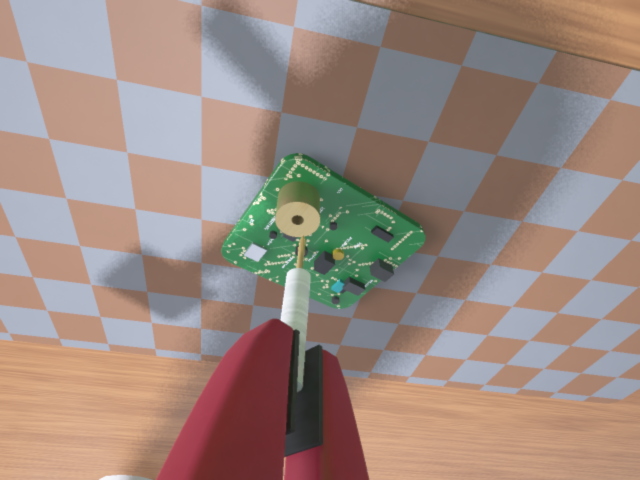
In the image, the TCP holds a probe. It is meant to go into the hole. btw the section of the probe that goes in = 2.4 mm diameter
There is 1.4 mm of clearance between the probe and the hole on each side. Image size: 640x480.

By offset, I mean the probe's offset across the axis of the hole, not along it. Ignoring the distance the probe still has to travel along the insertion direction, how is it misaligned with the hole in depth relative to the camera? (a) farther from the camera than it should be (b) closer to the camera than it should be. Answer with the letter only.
a
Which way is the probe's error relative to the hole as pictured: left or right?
Right
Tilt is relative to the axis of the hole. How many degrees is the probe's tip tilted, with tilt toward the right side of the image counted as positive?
2°
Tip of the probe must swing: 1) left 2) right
1
